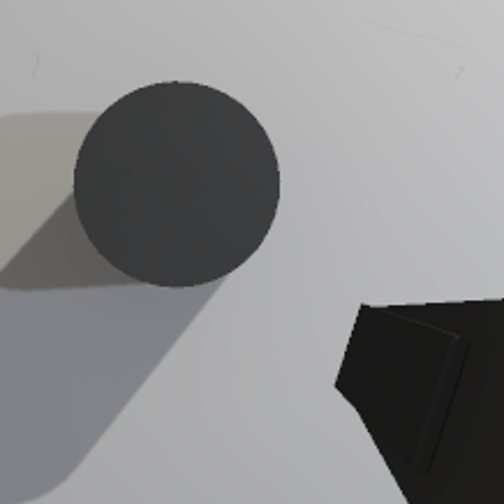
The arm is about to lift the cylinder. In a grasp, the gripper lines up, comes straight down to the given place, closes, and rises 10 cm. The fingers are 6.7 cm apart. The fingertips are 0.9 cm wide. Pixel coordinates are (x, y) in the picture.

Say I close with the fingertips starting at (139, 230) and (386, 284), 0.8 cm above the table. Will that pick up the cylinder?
No.
